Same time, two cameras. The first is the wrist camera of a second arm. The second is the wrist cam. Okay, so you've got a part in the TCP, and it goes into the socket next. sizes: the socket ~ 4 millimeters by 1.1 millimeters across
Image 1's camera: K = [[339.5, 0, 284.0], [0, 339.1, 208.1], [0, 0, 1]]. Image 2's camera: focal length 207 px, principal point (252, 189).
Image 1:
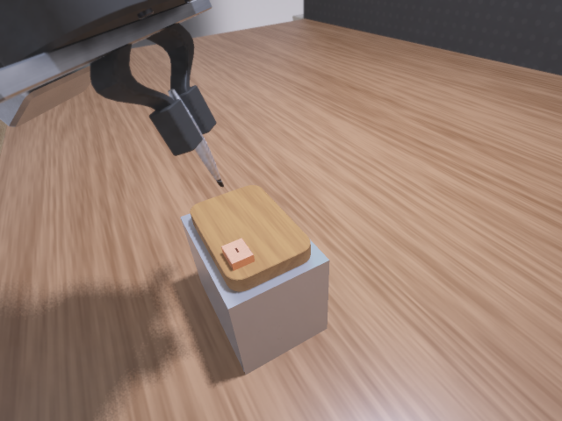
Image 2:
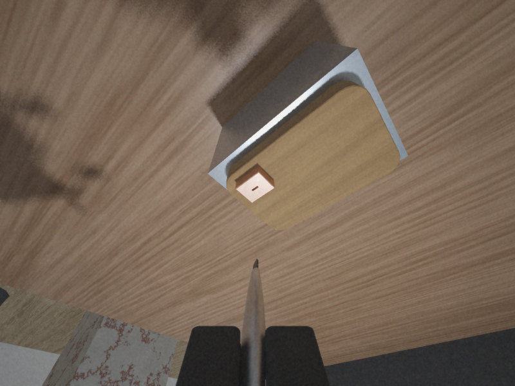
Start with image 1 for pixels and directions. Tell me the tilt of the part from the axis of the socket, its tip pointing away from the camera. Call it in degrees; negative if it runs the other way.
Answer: -5
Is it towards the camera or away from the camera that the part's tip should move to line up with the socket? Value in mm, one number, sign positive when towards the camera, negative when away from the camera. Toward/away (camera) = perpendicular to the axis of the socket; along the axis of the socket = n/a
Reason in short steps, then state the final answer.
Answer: Image 1: tip at (222, 186), socket at (237, 249)
Image 2: tip at (255, 261), socket at (255, 188)
Let g be the gap along the axis, d the offset away from image 1's camera, and s the offset to the right in image 1
s ≈ -1.0 mm
In image 1 it looks 31.8 mm out along the axis: 0.72 g + 0.69 d = 31.8
In image 2 it looks 25.8 mm out along the axis: 0.61 g - 0.34 d + 0.72 s = 25.8
Solving: g = 43.7 mm, d = 0.5 mm
Answer: 0.5
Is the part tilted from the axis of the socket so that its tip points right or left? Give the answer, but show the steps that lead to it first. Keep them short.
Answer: Tip at (222, 186)
30 mm back along its center line: (193, 132)
If it were straight, that would be at (210, 130)
The difference has a component of 17.3 px left
At about 2.32 px/mm, that's 17.3 / 2.32 = 7.5 mm
Its rear end leans asin(7.5 / 30) = 14° that way, so its tip points right
Answer: right
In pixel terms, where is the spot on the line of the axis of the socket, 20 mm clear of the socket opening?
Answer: (231, 223)
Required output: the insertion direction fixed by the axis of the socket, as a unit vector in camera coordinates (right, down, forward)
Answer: [0.06, 0.79, 0.62]
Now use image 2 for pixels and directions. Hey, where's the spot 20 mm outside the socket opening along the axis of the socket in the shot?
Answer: (255, 215)
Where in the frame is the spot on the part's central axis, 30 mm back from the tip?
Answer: (252, 355)
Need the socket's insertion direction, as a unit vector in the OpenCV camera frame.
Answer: [0.00, -0.61, 0.79]
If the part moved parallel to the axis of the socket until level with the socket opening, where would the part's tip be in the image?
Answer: (254, 187)
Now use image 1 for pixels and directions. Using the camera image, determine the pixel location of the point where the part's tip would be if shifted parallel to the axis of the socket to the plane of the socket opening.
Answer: (235, 250)
